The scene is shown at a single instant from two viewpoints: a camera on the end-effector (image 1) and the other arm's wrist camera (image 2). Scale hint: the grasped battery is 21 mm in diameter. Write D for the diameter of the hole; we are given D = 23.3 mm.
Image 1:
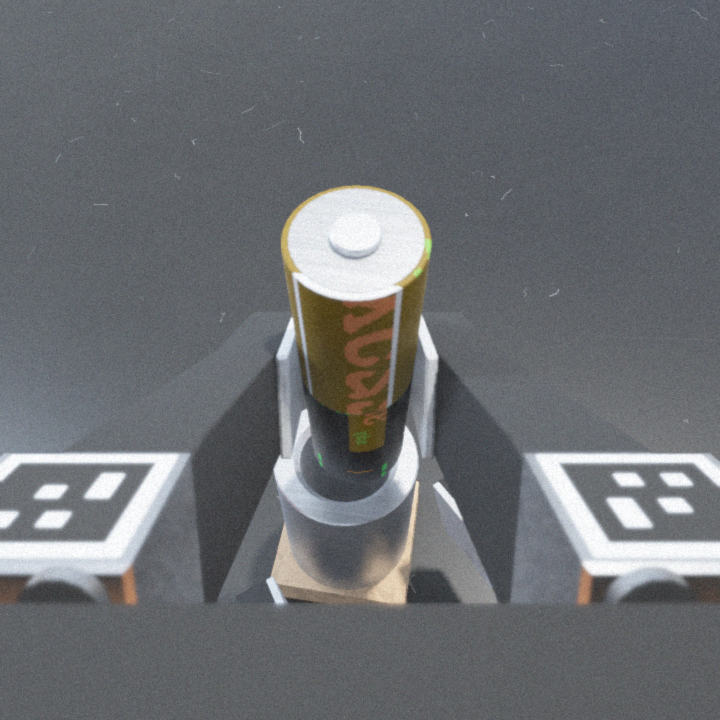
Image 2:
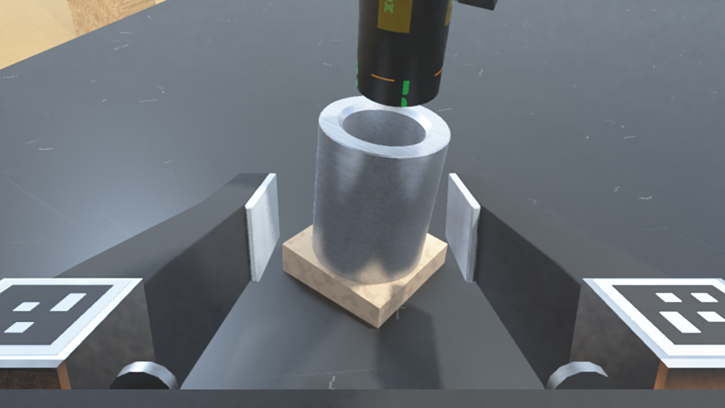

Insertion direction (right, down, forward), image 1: [0.00, 0.63, 0.78]
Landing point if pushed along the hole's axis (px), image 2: x=390, y=129
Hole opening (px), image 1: x=345, y=456

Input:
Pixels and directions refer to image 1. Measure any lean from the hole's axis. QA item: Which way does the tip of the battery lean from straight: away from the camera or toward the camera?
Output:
The tip leans 8° away from the camera.

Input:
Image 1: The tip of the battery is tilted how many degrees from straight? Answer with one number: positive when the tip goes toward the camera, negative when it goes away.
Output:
-8°
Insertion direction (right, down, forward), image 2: [-0.11, 0.80, 0.58]
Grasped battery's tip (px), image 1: x=357, y=440
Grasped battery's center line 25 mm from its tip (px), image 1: x=357, y=389
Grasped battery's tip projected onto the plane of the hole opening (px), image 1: x=357, y=465

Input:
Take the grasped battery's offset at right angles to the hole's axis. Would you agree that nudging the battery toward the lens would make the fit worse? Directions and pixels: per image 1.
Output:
Yes

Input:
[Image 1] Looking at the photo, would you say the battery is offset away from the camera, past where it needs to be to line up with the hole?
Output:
No
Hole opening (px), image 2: x=385, y=122
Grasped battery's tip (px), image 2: x=397, y=86
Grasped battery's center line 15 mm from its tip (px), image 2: x=403, y=28
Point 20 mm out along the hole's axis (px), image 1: x=344, y=412
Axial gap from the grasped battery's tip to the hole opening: 12 mm
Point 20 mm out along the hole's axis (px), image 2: x=396, y=50

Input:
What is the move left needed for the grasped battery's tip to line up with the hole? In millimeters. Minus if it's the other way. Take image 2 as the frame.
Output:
2

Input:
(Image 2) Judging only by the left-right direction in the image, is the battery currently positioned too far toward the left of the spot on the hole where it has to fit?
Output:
No
